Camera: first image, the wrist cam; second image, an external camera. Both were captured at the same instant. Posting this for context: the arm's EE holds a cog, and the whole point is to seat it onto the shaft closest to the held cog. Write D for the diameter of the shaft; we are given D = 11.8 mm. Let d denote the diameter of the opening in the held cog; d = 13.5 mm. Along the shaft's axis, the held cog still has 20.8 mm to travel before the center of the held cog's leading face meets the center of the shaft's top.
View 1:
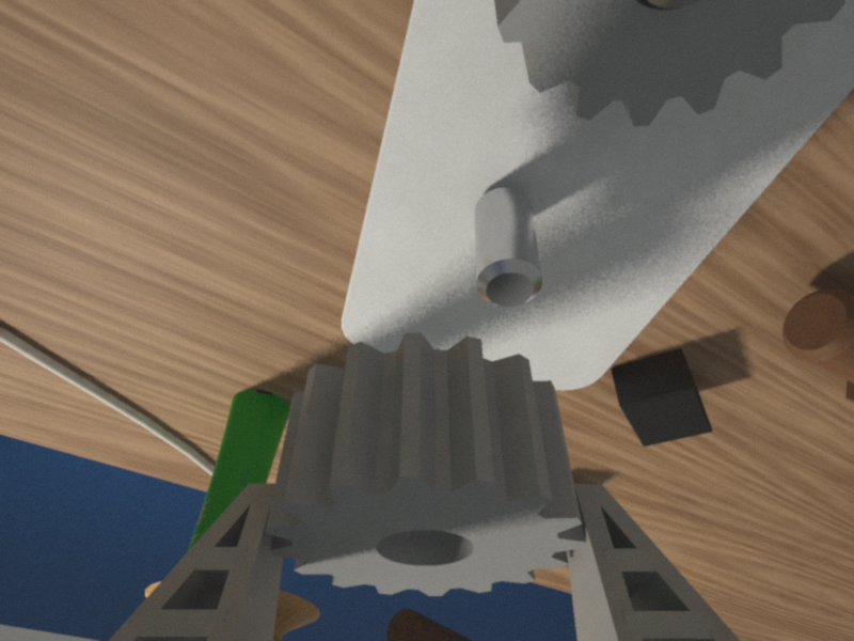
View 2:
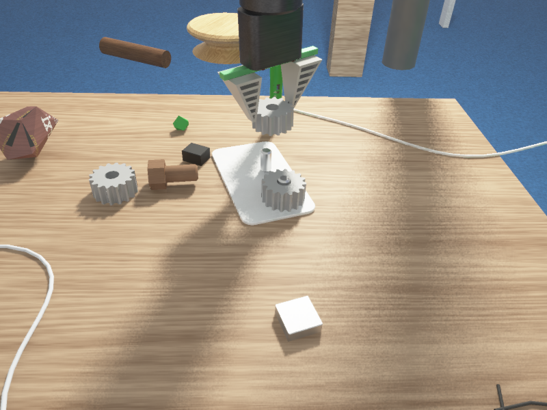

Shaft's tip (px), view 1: [509, 290]
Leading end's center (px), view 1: [425, 419]
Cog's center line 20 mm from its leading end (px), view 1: [425, 543]
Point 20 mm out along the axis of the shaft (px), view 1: [517, 382]
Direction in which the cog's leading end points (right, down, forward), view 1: [0.00, -0.73, 0.68]
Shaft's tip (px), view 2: [266, 150]
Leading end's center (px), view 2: [272, 125]
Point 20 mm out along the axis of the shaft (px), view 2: [266, 133]
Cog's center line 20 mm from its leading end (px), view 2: [272, 107]
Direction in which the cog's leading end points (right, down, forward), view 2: [0.00, 0.76, 0.65]
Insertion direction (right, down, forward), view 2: [-0.04, 0.78, 0.63]
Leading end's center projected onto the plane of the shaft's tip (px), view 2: [271, 142]
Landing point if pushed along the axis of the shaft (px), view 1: [430, 325]
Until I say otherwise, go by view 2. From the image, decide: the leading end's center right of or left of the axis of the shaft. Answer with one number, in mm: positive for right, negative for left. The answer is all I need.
5.6
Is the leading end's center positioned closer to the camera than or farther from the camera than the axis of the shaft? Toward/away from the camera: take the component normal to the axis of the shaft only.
Farther
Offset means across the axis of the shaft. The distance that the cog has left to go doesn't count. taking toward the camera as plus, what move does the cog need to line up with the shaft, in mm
+16.2 mm
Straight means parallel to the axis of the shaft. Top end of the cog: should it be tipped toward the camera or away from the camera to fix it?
away
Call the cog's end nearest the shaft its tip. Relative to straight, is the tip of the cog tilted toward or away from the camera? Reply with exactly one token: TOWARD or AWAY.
AWAY
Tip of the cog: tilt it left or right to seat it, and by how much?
Left by 2°
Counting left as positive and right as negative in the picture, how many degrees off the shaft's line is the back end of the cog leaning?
2°
